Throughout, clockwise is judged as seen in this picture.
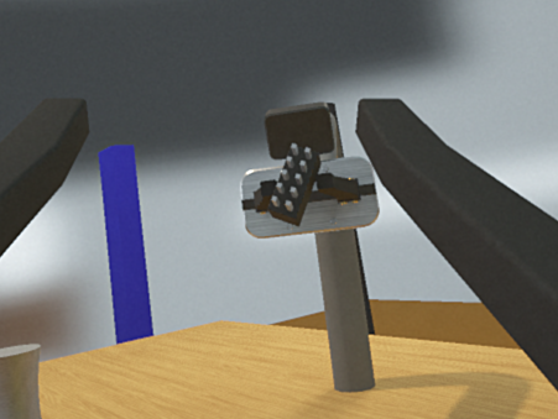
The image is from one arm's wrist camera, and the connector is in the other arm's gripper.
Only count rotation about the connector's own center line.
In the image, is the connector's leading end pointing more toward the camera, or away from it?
toward
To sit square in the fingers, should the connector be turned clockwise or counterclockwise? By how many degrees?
counterclockwise, 26°
